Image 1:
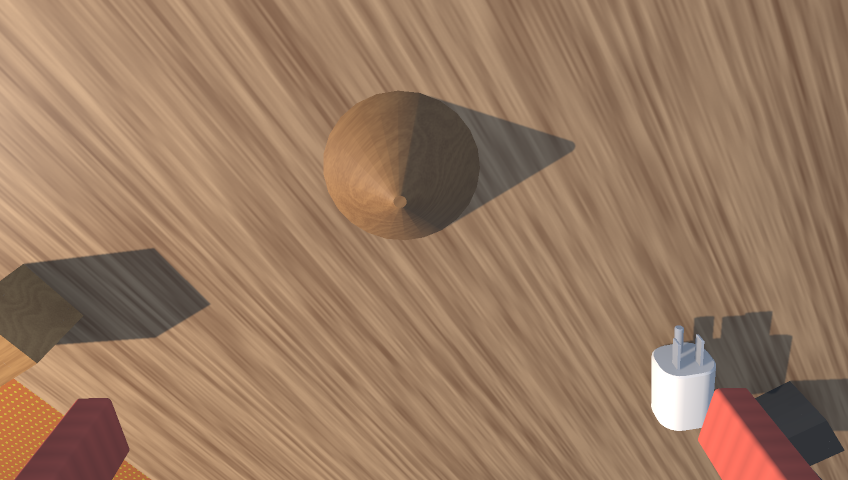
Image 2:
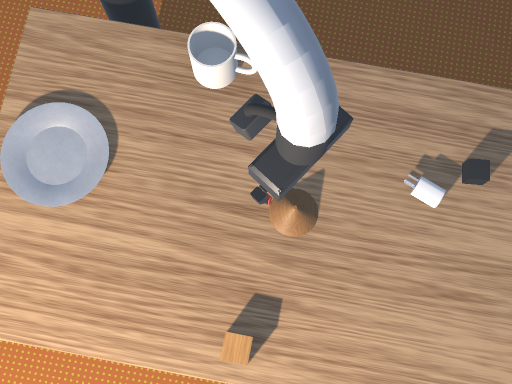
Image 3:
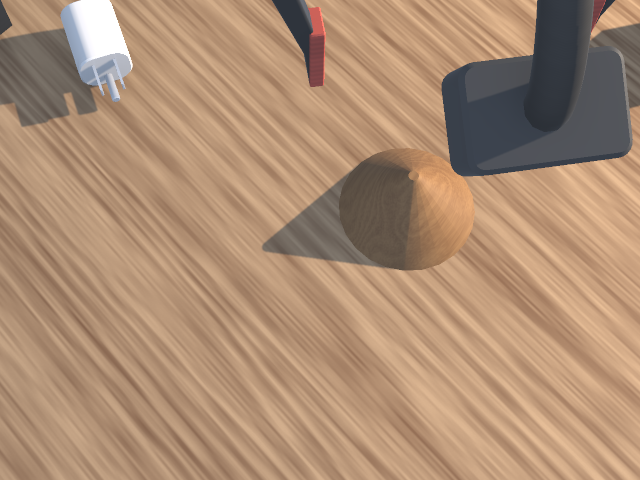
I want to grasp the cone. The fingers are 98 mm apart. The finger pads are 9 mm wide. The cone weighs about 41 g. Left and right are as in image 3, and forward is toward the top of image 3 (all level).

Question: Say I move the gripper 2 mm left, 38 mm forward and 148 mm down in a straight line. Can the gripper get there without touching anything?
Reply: Yes.
